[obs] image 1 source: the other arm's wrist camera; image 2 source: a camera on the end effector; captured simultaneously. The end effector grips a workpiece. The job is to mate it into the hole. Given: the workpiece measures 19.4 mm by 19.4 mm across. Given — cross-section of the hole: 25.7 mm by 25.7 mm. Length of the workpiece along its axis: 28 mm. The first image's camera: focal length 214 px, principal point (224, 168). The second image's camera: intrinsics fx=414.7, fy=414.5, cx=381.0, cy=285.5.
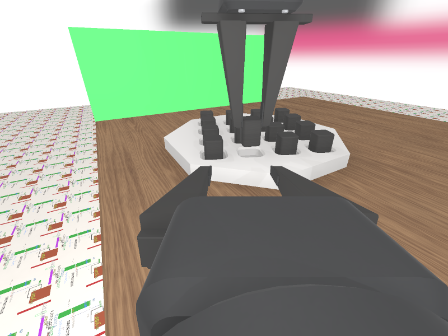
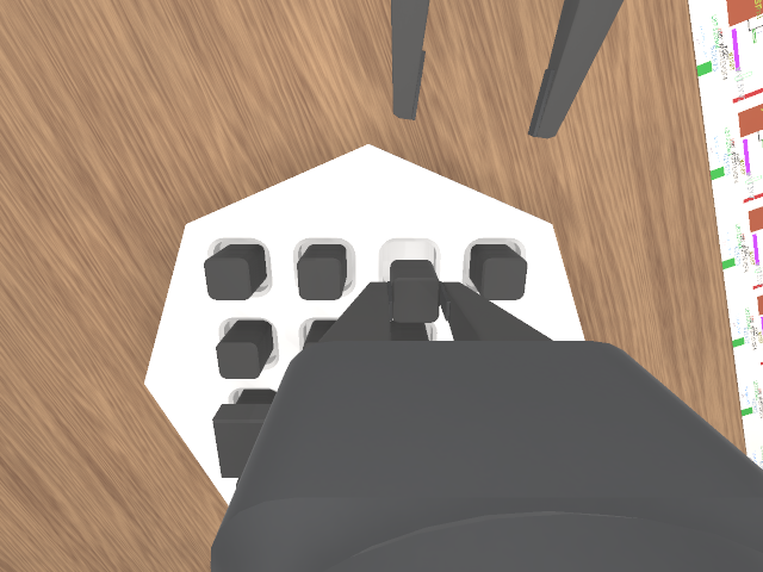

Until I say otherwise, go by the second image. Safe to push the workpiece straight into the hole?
Not yet. Shift the workpiece 2.8 mm towards the camera. Then slide it straight in.

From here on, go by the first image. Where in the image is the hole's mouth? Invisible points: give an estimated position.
(250, 151)

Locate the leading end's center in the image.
(249, 143)

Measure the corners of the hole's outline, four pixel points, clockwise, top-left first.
(236, 147), (258, 146), (265, 155), (241, 157)

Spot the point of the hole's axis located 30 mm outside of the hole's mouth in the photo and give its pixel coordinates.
(251, 124)

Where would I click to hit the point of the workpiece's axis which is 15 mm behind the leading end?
(250, 130)

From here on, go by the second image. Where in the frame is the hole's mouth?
(409, 268)

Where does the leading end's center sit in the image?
(411, 279)

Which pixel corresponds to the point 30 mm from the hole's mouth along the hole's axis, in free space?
(414, 289)

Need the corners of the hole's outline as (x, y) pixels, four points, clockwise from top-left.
(382, 242), (437, 242), (435, 293), (382, 293)

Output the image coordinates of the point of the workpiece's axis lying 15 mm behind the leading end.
(413, 290)

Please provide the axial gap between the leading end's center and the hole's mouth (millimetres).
8.4

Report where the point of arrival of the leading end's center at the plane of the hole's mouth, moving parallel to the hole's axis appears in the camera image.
(409, 274)

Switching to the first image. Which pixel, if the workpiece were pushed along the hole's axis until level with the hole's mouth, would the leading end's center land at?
(249, 150)

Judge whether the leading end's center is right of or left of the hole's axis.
left

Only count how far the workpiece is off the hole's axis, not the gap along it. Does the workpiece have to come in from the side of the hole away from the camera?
Yes

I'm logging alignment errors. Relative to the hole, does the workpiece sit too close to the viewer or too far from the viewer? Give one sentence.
It sits too far from the viewer.
